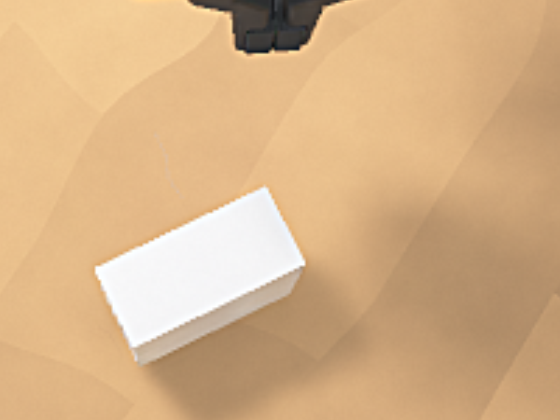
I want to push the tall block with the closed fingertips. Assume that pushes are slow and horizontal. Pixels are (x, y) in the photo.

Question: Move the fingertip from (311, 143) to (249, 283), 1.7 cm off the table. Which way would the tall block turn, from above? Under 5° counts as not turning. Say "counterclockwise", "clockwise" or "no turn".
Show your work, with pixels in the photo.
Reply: In the photo, it goes mostly down.
The center of mass is at (198, 282). Projected to the push's height, it's at (198, 288).
The push's line passes right of the center of mass.
Pushing down, right of the center of mass, turns it clockwise.
Answer: clockwise
